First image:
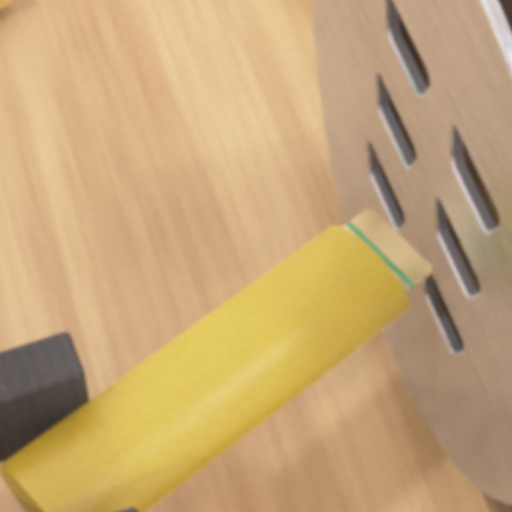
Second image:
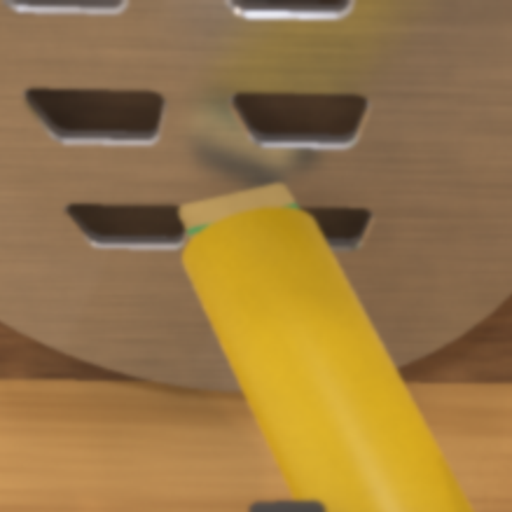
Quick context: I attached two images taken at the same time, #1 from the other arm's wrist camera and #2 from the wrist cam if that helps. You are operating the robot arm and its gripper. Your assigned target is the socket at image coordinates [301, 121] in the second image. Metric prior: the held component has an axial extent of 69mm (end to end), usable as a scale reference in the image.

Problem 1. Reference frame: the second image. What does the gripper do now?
Tilt the held component's tail end 22.2° to the left and 6.3° away from the viewer, pivoting on its tip. Roll it 3.2° anticlockwise, as seen from its tail end. Shift the held component 8 mm to the right and 12 mm toward the viewer. Then guide it straight in.
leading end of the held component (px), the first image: [399, 245]
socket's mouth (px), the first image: [455, 252]
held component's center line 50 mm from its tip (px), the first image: [146, 433]
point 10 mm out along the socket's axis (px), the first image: [390, 271]
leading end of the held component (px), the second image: [233, 209]
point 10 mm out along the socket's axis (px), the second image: [299, 181]
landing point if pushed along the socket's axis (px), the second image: [234, 188]
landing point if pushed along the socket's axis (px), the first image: [422, 239]

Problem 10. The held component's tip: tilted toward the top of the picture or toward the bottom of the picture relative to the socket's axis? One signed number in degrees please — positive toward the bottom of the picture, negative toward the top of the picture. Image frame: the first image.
-18.6

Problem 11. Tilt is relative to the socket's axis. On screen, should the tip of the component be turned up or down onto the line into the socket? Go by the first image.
down
